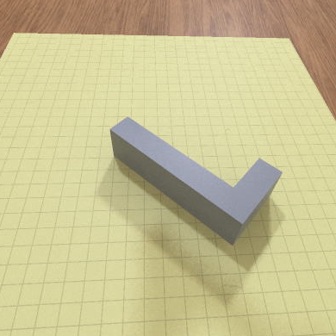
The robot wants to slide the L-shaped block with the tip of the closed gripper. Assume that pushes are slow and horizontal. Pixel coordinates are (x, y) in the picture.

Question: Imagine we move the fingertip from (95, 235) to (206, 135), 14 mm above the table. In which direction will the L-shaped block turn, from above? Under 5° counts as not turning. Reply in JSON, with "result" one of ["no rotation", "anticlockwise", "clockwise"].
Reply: {"result": "clockwise"}
